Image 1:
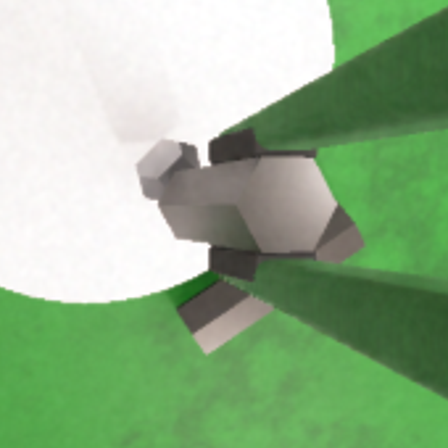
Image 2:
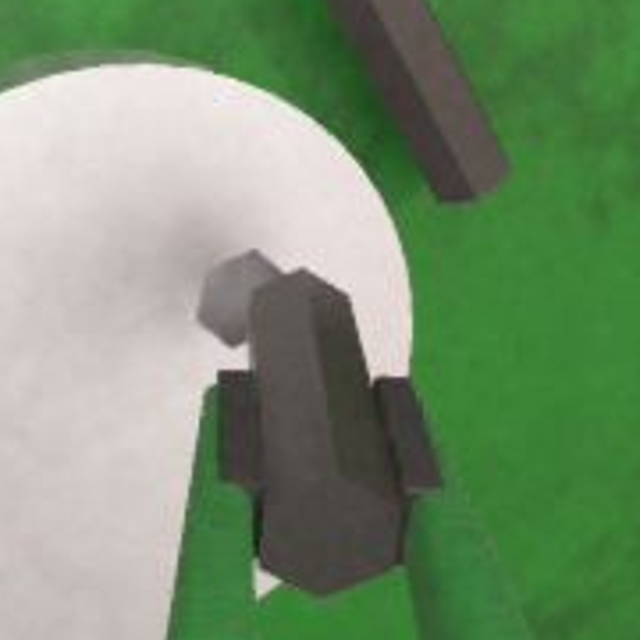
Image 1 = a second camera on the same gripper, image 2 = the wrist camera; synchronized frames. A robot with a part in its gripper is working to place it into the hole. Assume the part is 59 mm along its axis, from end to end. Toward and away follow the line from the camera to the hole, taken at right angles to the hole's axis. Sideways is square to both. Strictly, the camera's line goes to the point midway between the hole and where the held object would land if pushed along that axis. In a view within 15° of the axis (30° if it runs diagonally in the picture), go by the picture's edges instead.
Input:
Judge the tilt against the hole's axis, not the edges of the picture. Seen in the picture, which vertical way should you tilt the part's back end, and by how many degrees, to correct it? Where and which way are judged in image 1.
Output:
Down, 23°
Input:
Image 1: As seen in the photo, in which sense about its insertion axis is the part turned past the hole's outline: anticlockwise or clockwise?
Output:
anticlockwise
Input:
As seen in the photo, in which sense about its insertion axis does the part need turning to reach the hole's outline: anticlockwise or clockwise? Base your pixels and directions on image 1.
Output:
clockwise
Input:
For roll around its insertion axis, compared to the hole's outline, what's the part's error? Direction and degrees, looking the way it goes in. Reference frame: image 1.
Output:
Counterclockwise 11°
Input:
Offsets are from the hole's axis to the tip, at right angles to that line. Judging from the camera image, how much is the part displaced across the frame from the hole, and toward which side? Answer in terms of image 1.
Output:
1 mm toward the right
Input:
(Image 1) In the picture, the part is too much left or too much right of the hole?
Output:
Too much right
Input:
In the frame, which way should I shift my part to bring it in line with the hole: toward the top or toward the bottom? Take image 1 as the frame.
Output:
top
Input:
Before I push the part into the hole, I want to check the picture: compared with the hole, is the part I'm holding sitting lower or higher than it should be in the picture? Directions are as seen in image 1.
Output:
lower
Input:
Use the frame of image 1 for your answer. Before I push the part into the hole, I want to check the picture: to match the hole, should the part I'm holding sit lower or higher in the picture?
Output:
higher
